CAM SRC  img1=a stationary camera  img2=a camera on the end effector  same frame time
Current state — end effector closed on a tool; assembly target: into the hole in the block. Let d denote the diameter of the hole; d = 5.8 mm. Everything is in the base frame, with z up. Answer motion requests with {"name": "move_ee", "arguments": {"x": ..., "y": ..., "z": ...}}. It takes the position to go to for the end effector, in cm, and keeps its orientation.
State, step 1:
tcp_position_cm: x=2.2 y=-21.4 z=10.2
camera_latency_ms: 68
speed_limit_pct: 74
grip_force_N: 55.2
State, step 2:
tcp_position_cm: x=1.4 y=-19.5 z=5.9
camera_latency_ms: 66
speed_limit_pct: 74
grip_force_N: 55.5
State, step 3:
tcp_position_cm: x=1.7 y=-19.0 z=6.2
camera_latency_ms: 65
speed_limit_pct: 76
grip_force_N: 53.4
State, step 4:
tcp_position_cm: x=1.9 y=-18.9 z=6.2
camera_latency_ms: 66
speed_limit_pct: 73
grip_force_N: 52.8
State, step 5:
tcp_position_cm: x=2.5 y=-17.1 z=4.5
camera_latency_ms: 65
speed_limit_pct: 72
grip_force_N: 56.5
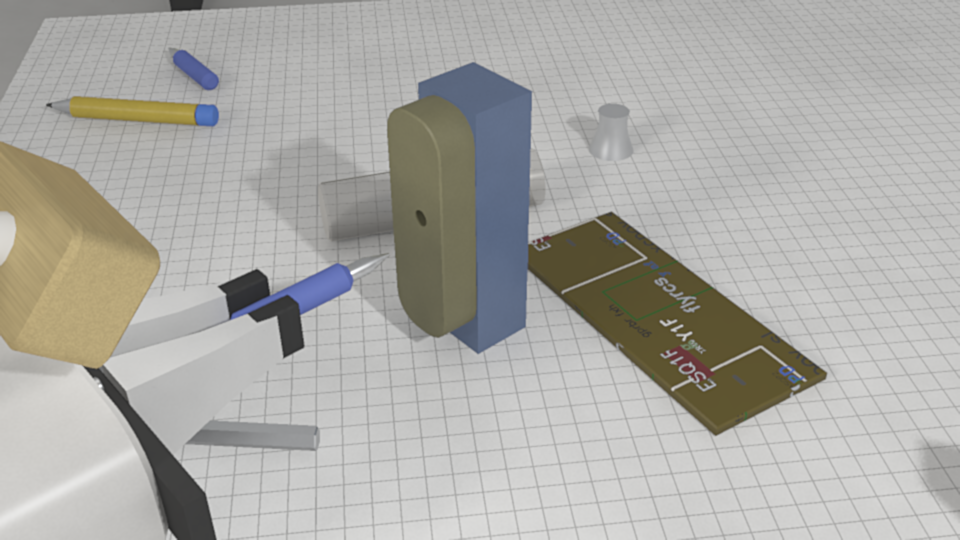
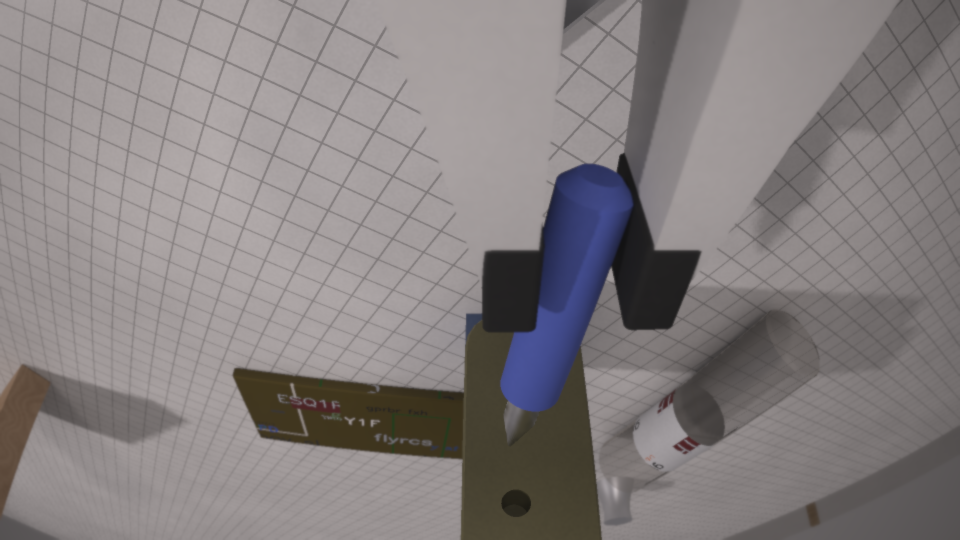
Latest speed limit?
72%

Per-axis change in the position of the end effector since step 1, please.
x=0.3 y=4.3 z=-5.7
